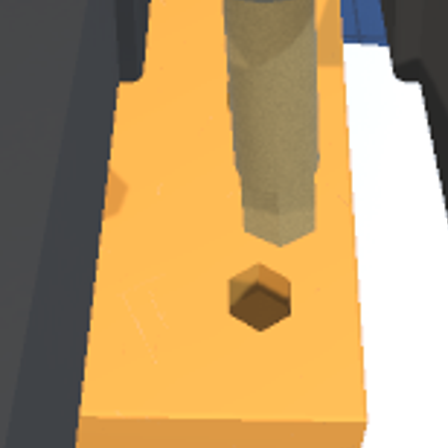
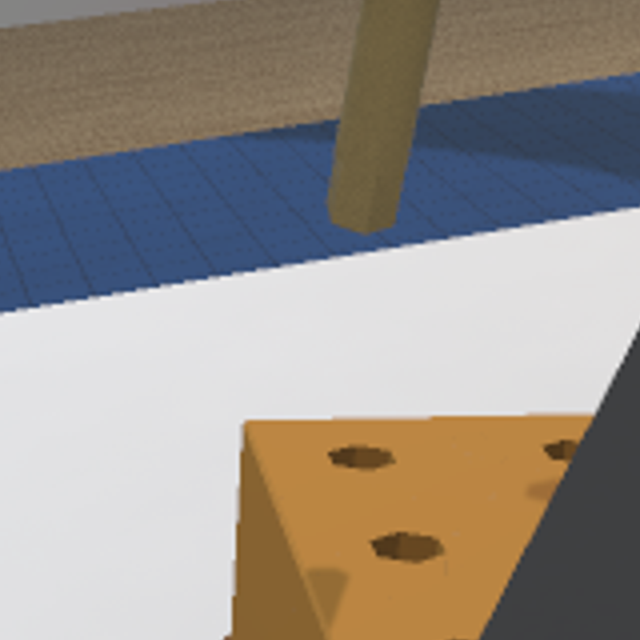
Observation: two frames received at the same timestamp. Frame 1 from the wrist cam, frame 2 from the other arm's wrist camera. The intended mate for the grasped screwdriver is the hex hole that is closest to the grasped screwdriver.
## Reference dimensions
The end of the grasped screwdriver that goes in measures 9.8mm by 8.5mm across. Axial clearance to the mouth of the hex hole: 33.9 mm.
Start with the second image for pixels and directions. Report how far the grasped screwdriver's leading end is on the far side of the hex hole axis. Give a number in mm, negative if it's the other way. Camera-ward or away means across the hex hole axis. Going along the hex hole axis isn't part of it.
1.8
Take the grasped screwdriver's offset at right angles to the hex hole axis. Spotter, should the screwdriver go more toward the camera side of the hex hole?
Yes
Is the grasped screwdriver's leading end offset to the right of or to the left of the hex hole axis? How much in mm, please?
2.6 mm left
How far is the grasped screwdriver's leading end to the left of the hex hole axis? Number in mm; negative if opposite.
2.6
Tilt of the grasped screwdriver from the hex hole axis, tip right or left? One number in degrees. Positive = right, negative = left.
-6
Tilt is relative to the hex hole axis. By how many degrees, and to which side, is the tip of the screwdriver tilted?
6° to the left
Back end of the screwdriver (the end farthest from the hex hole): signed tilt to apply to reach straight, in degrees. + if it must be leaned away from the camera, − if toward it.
18°
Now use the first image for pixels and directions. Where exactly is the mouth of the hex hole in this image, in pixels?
(259, 296)
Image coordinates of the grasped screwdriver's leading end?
(279, 218)
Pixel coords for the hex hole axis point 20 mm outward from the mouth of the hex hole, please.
(260, 243)
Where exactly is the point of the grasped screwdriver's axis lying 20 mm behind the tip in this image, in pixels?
(273, 96)
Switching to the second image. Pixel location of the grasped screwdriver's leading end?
(359, 218)
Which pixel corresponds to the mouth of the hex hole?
(362, 457)
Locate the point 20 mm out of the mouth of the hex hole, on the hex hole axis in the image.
(371, 320)
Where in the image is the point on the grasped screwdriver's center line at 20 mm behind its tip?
(383, 91)
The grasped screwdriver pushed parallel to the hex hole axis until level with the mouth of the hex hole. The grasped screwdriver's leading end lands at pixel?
(343, 452)
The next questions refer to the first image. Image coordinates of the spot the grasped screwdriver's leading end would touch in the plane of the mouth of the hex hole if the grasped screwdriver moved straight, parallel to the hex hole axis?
(275, 313)
